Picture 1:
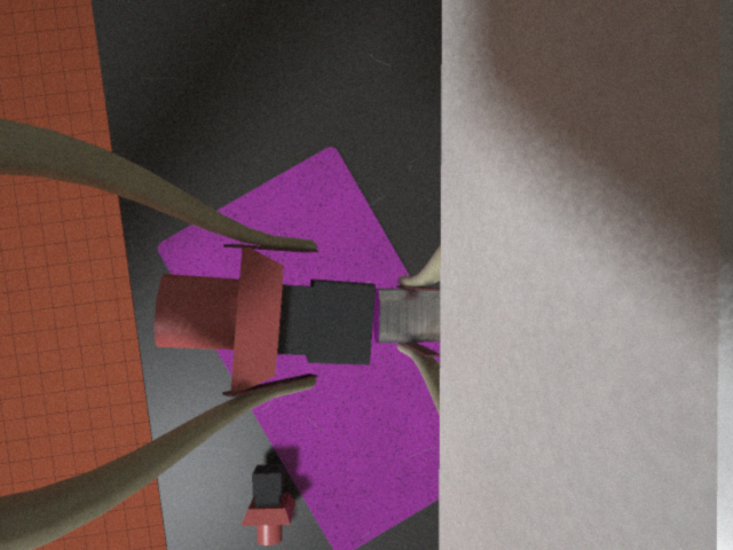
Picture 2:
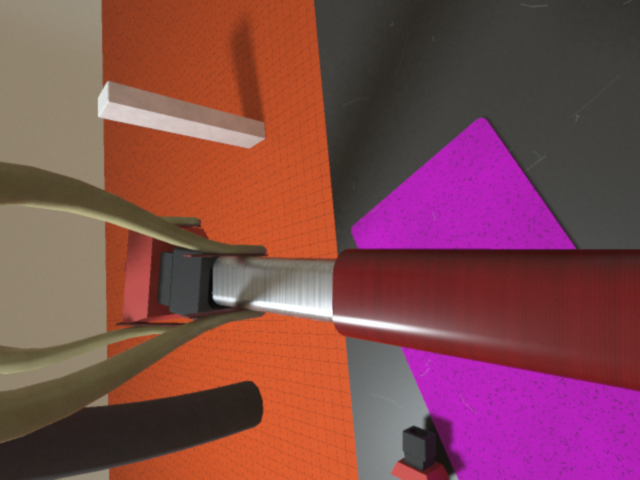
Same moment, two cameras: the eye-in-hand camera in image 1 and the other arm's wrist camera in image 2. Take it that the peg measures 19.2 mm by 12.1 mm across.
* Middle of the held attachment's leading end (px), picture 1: [367, 321]
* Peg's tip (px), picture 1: [376, 315]
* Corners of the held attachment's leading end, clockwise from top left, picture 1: [364, 283], [376, 283], [370, 366], [359, 355]
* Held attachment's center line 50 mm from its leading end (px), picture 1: [219, 313]
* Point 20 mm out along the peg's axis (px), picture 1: [319, 316]
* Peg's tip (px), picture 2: [226, 280]
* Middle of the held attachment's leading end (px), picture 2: [221, 285]
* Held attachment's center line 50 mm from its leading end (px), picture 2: [158, 271]
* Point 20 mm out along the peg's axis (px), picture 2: [198, 277]
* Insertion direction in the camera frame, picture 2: [0.76, -0.01, -0.65]
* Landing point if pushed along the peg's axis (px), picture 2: [226, 285]
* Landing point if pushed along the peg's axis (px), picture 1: [376, 321]
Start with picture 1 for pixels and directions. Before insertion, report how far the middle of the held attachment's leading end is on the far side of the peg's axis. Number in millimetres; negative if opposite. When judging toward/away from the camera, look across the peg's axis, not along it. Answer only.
0.5
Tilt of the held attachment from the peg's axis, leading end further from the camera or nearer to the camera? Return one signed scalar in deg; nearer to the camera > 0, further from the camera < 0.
-2
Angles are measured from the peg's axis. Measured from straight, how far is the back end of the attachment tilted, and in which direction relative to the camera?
2°, toward the camera
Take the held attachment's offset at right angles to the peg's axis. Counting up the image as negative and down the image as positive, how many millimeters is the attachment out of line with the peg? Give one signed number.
+2.2 mm
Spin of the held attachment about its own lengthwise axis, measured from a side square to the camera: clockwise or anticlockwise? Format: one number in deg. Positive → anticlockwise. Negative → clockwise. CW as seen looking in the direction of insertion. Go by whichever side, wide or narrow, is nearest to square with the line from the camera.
-5
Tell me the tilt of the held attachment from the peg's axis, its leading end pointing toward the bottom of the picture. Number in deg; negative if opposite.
4
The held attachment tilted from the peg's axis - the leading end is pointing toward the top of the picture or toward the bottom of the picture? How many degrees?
Down, 4°
